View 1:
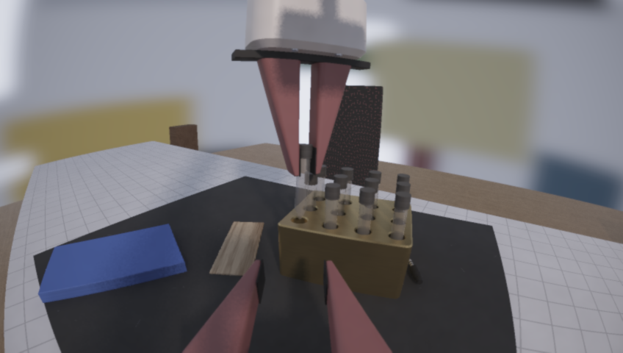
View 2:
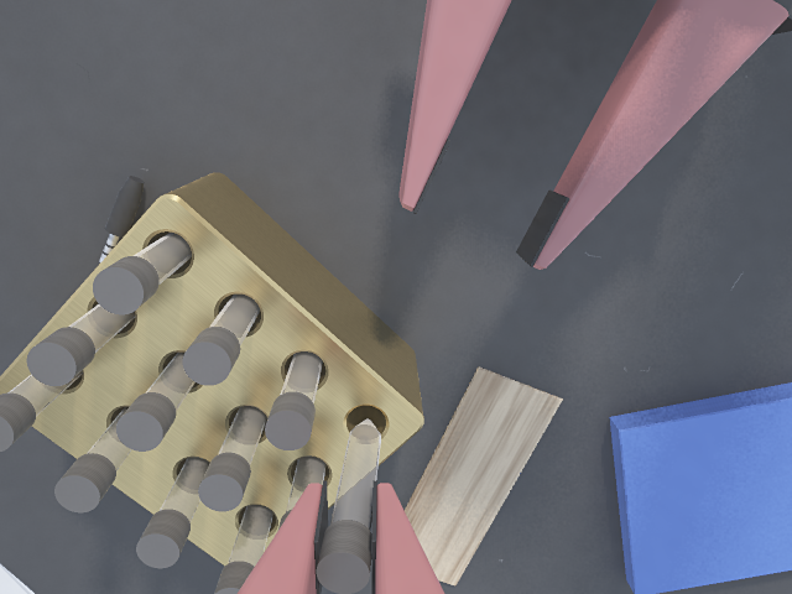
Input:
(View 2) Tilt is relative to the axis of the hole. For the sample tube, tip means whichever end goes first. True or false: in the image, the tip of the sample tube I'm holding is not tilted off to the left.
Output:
True

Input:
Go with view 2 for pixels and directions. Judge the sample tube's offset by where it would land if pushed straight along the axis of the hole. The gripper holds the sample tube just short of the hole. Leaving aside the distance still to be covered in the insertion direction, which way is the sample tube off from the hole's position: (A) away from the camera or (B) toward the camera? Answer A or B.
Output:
B

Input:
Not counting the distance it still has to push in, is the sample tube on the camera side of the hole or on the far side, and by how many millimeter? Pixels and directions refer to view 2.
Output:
On the camera side, 2.3 mm.
